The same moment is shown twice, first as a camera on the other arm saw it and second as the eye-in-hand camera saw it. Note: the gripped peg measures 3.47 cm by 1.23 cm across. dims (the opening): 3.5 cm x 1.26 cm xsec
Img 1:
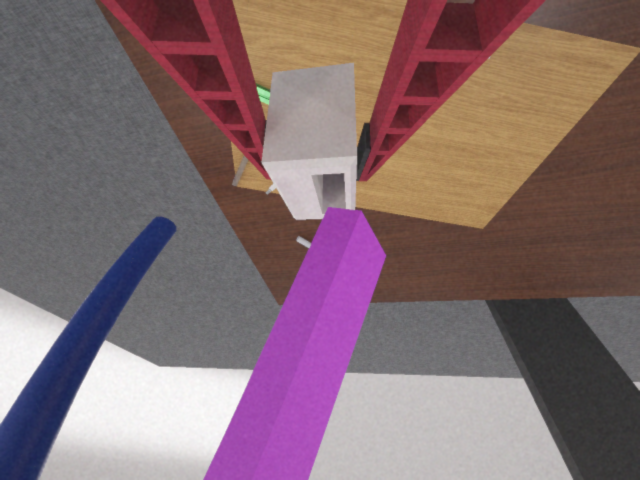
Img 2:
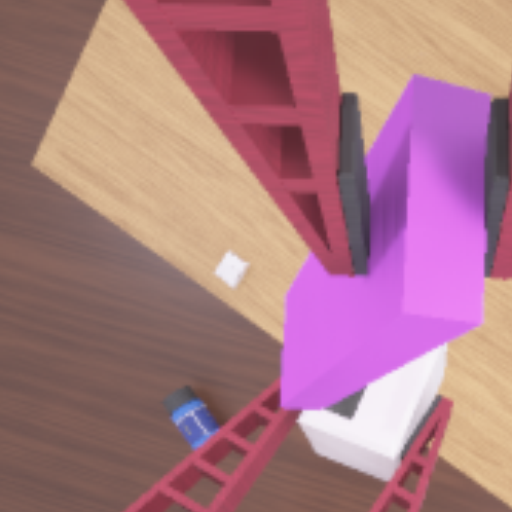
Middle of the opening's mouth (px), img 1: (331, 196)
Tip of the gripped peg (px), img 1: (360, 234)
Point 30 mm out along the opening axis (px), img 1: (330, 262)
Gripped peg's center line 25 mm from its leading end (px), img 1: (335, 296)
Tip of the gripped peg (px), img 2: (303, 353)
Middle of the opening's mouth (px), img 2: (355, 367)
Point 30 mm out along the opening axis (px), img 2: (346, 331)
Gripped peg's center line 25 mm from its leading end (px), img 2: (318, 336)
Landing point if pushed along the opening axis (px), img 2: (313, 376)
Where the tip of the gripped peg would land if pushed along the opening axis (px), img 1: (358, 185)
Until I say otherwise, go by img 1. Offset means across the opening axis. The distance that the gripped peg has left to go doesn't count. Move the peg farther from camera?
Yes
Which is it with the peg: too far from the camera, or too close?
Too close to the camera, 8.6 mm.
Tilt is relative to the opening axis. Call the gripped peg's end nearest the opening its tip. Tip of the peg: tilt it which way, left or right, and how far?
21.7° to the left
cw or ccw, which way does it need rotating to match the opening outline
cw
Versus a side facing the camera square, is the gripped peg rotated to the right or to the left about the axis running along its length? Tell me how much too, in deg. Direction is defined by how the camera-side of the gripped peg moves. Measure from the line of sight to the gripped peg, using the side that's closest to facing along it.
Left, 26.8 degrees
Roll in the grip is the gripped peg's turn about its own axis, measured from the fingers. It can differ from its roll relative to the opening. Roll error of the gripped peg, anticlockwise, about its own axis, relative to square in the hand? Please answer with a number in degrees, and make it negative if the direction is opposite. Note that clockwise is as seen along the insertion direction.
-1.8
